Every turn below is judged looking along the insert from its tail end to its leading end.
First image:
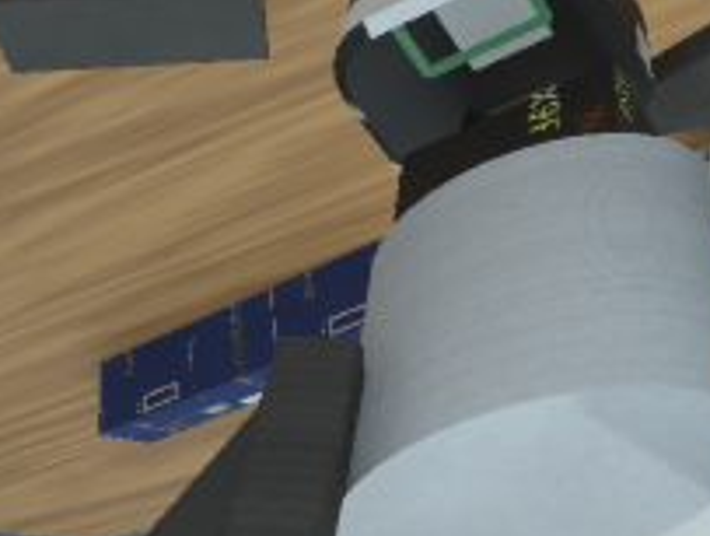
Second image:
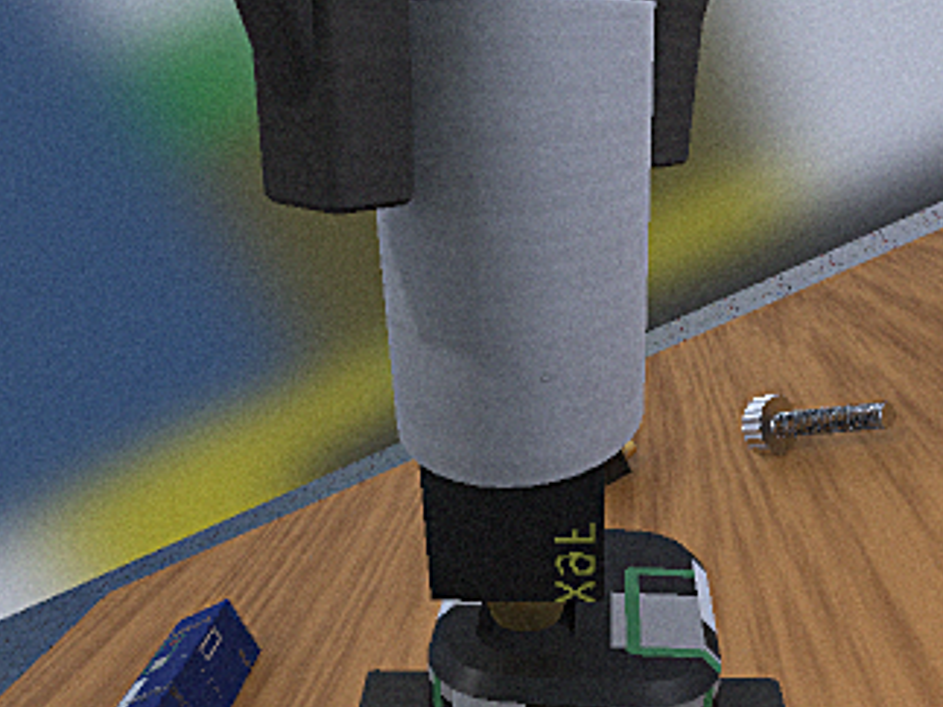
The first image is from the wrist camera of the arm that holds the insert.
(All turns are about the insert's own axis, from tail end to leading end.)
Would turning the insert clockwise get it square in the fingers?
yes
